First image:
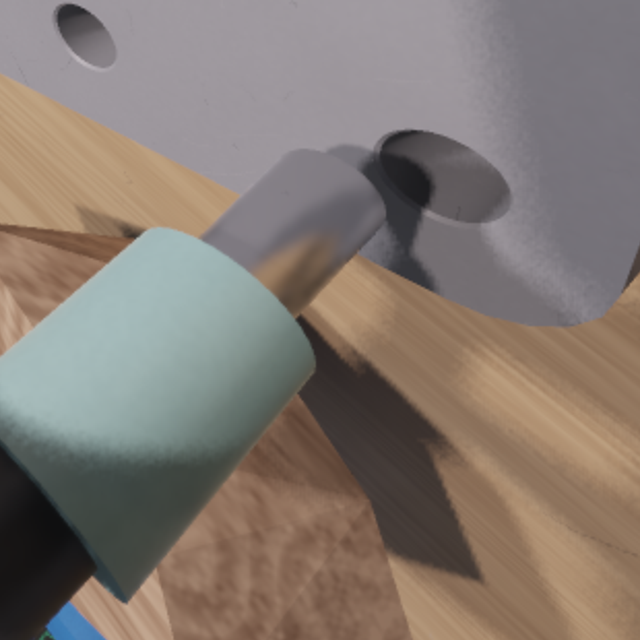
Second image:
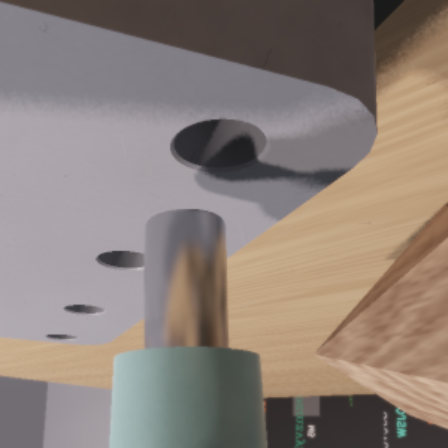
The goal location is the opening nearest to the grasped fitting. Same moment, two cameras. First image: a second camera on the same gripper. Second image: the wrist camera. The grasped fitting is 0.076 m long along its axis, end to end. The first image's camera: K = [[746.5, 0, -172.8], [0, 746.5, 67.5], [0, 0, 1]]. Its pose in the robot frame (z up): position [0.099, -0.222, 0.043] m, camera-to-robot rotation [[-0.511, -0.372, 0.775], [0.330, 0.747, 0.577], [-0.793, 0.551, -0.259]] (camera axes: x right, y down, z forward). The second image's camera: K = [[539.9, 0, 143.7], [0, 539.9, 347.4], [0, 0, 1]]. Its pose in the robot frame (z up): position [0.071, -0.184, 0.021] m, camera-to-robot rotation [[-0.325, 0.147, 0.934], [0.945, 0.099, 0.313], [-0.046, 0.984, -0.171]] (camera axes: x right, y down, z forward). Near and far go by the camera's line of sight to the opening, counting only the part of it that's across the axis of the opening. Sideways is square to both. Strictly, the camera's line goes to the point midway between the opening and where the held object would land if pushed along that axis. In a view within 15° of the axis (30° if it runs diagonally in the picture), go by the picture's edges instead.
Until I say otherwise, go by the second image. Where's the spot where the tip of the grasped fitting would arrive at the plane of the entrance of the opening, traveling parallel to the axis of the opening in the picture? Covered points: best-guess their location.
(186, 165)
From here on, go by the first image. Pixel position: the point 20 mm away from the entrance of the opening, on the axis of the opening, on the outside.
(291, 328)
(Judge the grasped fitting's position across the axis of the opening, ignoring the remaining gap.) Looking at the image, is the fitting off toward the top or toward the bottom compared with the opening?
It's off toward the top of the image.
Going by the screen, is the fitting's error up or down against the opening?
The error is up on the screen.
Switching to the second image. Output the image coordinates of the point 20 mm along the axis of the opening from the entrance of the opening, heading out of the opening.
(215, 333)
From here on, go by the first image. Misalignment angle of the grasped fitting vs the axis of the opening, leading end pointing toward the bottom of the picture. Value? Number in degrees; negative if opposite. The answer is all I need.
-1.3
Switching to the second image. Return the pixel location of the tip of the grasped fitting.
(184, 224)
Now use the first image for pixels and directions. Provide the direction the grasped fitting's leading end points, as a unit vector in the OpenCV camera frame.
[0.77, -0.59, 0.24]
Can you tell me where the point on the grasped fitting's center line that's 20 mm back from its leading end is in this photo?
(179, 343)
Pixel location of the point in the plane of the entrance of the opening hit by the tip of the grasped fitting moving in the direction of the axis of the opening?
(380, 141)
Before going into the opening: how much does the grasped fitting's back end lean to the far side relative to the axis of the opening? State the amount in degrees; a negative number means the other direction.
2.3
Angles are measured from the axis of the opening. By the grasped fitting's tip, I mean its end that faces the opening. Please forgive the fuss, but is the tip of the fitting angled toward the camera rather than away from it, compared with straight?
Yes
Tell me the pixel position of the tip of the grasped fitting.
(331, 188)
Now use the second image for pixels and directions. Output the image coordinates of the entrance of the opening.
(219, 148)
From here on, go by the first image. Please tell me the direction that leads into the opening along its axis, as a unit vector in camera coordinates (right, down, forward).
[0.79, -0.55, 0.26]
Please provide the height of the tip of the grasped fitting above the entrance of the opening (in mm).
7.1
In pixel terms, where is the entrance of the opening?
(438, 179)
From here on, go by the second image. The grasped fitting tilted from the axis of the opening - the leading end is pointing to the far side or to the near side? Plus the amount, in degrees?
0.7° to the near side
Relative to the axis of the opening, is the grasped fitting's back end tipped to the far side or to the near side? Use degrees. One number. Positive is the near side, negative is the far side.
-0.7
